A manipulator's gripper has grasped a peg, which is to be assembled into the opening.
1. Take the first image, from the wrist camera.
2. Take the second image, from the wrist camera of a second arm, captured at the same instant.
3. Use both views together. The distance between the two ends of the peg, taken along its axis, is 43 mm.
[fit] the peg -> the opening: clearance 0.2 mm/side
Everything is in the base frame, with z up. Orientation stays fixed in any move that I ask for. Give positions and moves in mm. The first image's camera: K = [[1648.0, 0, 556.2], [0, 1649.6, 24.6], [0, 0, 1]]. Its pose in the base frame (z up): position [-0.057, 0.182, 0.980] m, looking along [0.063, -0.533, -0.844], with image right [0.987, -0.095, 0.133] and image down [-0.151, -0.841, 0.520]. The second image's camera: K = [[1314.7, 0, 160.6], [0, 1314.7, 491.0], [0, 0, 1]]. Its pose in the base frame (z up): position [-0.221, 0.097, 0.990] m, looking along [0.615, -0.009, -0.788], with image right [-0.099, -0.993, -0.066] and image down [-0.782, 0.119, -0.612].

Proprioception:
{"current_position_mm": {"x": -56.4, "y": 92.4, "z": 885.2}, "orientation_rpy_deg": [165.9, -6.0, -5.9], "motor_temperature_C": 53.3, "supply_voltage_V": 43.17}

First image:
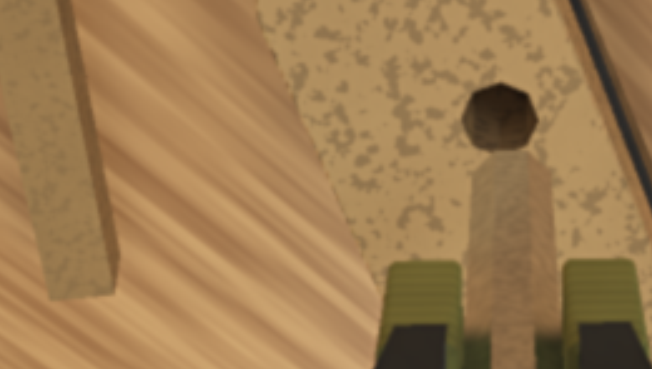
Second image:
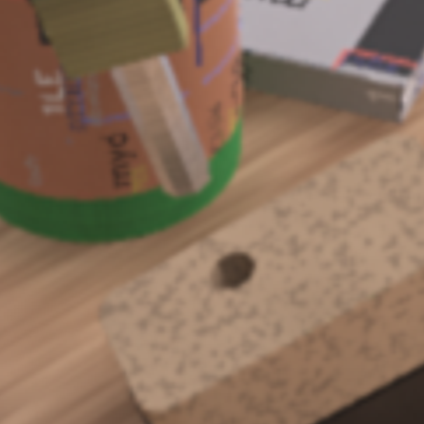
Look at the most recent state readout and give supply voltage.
43.17 V
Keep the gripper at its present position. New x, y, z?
{"x": -56.4, "y": 92.4, "z": 885.2}
